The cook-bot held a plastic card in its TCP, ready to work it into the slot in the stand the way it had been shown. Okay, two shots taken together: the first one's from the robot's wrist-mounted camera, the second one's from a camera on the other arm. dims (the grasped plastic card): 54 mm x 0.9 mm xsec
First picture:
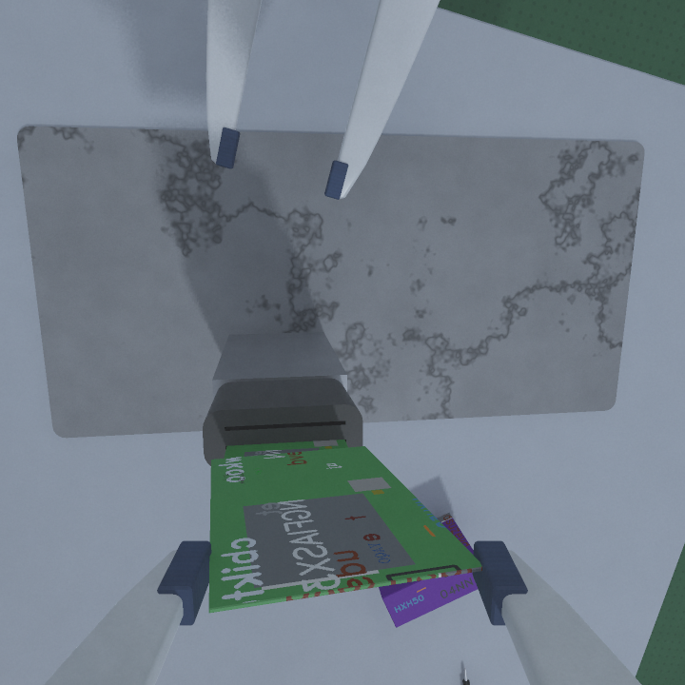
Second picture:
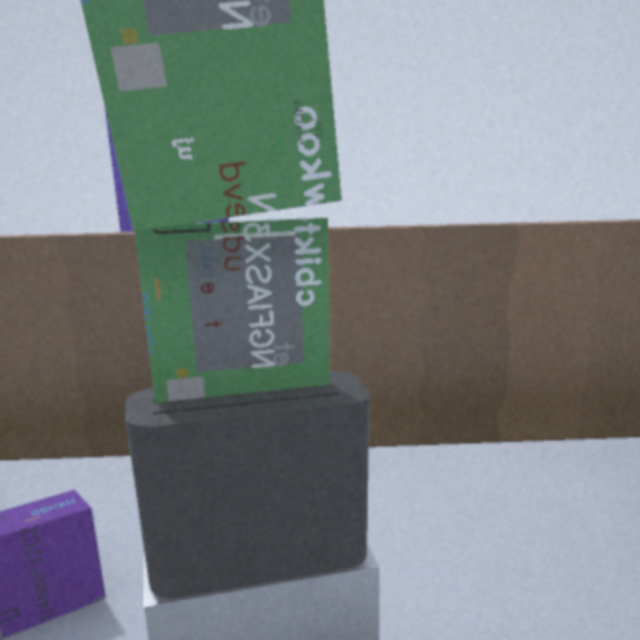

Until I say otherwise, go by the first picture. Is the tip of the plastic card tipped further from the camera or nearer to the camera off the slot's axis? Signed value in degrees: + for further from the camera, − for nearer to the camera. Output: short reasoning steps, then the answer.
If it were straight, the plastic card would be seen about 20° from end-on
It's seen about 19° from end-on
Its tail end leans 20 - 19 = 1° nearer to the camera, so its tip points further from the camera
=> 1
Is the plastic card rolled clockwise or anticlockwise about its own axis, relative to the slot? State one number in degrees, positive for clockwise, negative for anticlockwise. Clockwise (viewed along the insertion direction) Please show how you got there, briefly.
Across its tip, its midline runs from (215, 460) to (361, 447)
Matched to the slot, that would run from (215, 460) to (361, 447)
So it's rolled about 0°
=> 0
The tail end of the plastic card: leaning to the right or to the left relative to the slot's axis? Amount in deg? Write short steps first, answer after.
Tip at (290, 453)
50 mm back along its center line: (318, 511)
If it were straight, that would be at (298, 521)
The difference has a component of 20.9 px to the right
At about 3.93 px/mm, that's 20.9 / 3.93 = 5.3 mm
Its tail end leans asin(5.3 / 50) = 6° that way, so its tip points to the left
=> Right, 6 degrees
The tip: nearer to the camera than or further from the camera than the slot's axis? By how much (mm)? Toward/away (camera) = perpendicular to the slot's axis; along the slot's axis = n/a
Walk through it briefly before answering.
The first picture: tip at (290, 453), slot at (286, 425)
The second picture: tip at (240, 215), slot at (248, 403)
Let g be the gap along the axis, d the offset away from the first picture's camera, and s the offset to the right in the first picture
s ≈ 0.5 mm
In the first picture it looks 9.7 mm out along the axis: 0.29 g + 0.96 d = 9.7
In the second picture it looks 48.1 mm out along the axis: 0.91 g + 0.4 d - 0.08 s = 48.1
Solving: g = 55.9 mm, d = -6.8 mm
=> Nearer, 6.8 mm
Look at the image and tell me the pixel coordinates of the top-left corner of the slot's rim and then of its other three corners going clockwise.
(225, 426), (344, 420), (344, 424), (226, 430)
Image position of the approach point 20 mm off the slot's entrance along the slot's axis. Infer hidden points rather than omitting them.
(287, 439)
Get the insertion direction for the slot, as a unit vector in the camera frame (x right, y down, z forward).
[-0.14, -0.14, 0.98]
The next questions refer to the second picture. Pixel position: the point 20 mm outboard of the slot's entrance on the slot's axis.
(244, 339)
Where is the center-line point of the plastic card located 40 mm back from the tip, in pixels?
(213, 41)
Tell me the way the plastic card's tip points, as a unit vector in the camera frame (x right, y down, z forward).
[0.09, 0.88, 0.46]
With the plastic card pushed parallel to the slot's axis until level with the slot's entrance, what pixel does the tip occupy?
(252, 412)
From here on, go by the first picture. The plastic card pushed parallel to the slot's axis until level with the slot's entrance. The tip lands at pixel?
(285, 411)
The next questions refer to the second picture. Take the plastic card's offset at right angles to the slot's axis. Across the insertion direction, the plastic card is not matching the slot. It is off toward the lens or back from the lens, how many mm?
Toward the lens, 6.8 mm.
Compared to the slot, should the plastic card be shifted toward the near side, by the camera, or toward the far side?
Toward the far side, 6.8 mm.
